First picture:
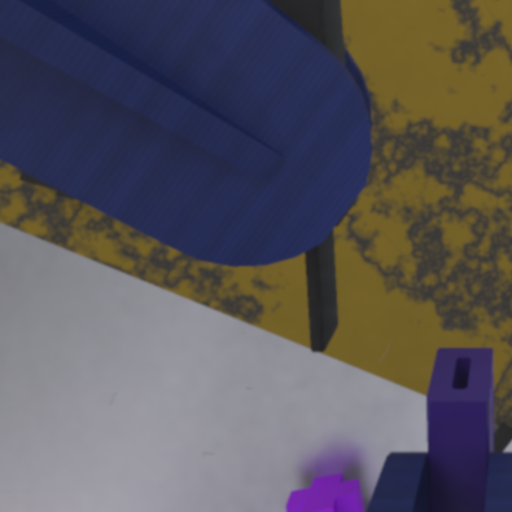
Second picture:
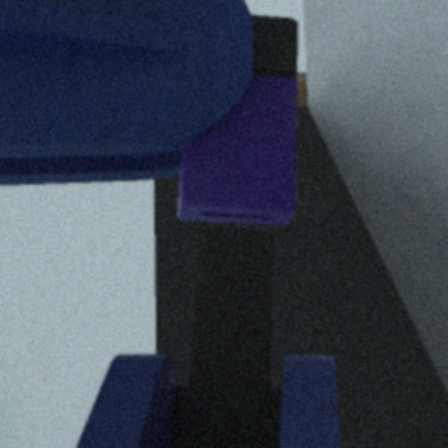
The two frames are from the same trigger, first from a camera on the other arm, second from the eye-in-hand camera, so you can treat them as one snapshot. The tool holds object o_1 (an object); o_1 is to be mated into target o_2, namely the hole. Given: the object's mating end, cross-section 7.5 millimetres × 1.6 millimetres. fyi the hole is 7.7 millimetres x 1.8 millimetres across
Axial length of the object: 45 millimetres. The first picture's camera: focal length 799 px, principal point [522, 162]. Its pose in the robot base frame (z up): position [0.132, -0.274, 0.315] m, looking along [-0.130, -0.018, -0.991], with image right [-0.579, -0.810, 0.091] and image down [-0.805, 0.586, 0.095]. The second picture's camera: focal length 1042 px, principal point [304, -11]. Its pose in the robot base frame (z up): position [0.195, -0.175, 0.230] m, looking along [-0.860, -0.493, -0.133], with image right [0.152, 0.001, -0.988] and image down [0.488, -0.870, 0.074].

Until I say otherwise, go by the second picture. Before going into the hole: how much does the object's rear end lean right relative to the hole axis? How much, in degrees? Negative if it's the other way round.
0
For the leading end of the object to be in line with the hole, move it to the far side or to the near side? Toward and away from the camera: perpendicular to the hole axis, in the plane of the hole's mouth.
Far side
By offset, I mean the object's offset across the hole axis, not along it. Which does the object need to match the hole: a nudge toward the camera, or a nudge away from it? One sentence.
It needs a nudge away from the camera.
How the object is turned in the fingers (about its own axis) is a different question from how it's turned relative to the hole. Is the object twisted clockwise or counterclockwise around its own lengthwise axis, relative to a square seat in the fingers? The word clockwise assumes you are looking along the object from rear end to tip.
Clockwise
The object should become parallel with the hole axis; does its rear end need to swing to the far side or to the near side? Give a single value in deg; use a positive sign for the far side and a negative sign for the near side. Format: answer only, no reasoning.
0
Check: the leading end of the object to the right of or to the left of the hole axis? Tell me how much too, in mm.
0 mm
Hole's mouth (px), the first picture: [461, 372]
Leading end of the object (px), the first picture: [325, 338]
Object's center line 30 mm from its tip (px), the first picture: [310, 73]
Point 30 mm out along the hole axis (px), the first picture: [457, 119]
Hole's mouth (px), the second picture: [235, 215]
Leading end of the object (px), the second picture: [235, 230]
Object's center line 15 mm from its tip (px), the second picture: [230, 393]
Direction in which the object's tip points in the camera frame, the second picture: [0.00, -0.90, 0.43]
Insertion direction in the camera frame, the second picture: [0.01, -0.90, 0.44]
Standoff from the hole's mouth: 5 mm
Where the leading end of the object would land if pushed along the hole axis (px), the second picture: [237, 178]
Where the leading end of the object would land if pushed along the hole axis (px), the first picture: [327, 379]
